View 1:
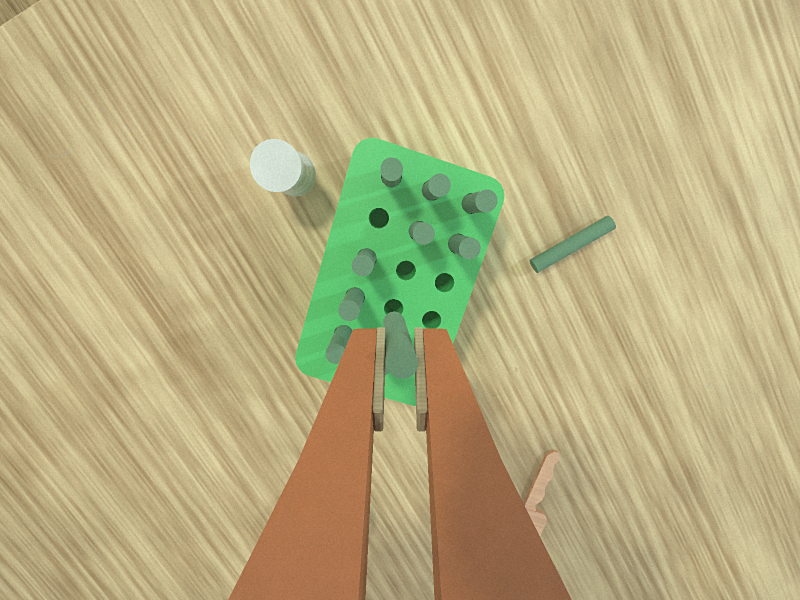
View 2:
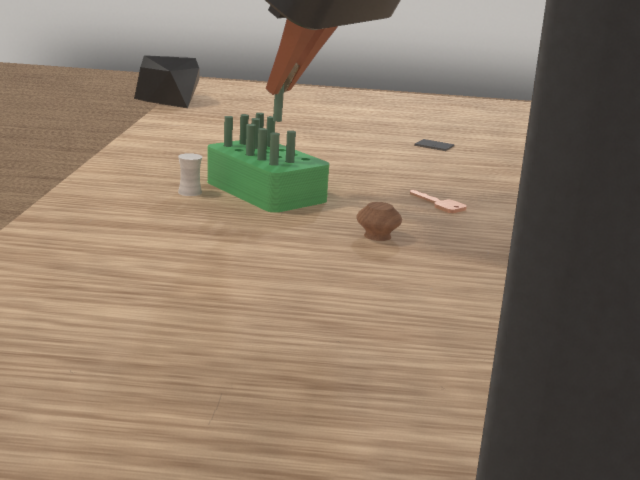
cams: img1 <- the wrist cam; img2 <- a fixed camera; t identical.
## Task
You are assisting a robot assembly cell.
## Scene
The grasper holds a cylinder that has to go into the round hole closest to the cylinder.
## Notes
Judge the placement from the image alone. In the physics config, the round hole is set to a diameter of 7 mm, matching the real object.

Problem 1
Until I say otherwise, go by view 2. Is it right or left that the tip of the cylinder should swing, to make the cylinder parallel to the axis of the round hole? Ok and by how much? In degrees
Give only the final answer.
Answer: right, 1 degree

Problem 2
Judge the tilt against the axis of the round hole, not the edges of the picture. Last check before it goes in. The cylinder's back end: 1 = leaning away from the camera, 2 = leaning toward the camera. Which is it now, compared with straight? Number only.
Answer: 1

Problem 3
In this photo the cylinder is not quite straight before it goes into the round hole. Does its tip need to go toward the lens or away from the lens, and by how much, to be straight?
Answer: Away from the lens, 2°

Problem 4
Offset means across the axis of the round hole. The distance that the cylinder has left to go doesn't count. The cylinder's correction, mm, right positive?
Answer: 1.5 mm

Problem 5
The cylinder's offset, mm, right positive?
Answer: -1.5 mm

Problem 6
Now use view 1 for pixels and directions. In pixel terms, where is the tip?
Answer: [393, 322]

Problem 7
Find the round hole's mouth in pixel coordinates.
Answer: [393, 308]

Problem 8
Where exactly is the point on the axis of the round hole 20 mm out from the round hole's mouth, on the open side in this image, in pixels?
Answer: [394, 322]

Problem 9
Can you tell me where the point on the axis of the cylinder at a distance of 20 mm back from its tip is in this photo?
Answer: [398, 342]

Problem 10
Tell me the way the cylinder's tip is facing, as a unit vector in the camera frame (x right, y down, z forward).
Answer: [-0.07, -0.20, 0.98]

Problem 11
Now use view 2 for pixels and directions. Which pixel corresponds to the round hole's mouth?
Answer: [277, 157]

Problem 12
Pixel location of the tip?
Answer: [277, 120]

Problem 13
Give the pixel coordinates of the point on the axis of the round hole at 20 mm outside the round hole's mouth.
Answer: [279, 130]

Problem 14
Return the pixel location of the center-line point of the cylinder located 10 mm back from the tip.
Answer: [278, 107]

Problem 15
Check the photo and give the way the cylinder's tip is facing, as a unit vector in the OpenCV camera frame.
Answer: [-0.08, 0.95, 0.31]

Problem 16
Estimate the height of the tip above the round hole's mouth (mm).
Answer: 26.7 mm

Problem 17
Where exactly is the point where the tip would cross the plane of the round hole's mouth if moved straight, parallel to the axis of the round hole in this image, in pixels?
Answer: [275, 156]

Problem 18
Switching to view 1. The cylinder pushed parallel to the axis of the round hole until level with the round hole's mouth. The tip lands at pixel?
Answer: [393, 303]

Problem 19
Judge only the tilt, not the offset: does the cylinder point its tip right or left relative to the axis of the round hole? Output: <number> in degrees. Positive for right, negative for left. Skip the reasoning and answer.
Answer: -3
